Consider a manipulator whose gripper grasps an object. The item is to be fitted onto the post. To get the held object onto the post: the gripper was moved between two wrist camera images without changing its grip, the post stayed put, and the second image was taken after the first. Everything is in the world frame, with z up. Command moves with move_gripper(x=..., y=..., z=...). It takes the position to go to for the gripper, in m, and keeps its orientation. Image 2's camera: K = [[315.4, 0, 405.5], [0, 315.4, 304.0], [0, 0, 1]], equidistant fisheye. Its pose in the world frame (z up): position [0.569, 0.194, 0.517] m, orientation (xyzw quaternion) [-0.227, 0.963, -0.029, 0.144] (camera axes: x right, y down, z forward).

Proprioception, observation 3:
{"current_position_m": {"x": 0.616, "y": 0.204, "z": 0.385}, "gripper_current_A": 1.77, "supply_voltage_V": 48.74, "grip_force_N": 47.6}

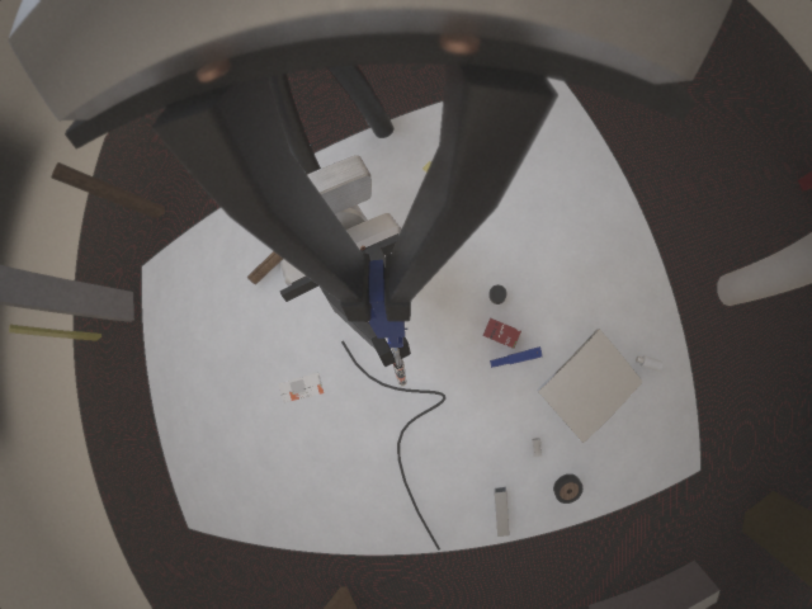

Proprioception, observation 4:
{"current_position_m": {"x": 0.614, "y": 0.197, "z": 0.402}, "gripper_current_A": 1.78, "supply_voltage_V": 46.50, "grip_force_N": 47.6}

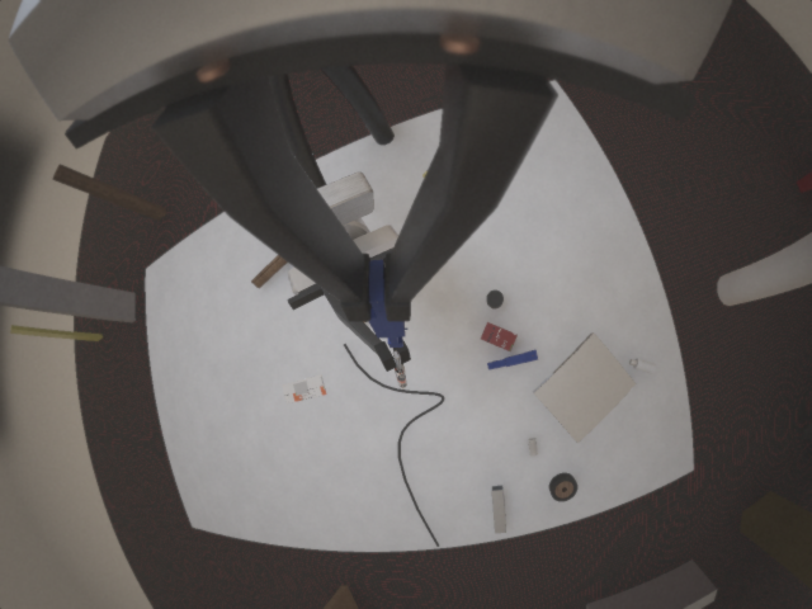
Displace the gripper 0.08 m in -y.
move_gripper(x=0.614, y=0.117, z=0.402)
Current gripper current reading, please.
1.78 A
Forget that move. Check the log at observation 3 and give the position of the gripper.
{"x": 0.616, "y": 0.204, "z": 0.385}
